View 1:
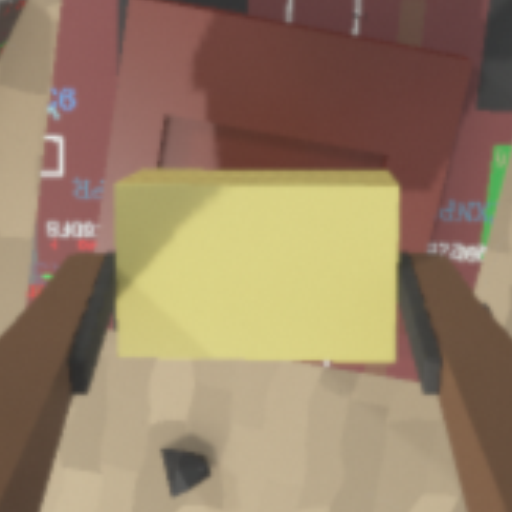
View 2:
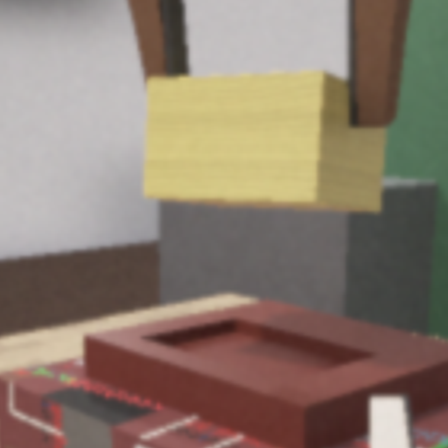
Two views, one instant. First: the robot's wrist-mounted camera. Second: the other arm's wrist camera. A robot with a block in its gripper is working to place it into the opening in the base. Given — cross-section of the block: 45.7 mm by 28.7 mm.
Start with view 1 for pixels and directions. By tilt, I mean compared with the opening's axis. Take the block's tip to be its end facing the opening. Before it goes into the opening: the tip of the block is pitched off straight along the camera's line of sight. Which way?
Away from the lens
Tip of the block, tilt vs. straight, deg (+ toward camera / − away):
-8°
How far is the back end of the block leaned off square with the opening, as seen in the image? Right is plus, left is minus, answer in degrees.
-3°
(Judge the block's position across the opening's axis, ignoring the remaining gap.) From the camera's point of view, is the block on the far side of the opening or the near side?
The near side
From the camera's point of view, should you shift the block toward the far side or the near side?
The far side
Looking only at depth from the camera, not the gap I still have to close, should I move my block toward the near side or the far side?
Toward the far side.
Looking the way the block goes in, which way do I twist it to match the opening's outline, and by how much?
Clockwise, 10°
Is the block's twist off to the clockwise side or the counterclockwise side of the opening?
counterclockwise
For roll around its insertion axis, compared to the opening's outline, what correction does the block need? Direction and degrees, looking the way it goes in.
Clockwise 10°
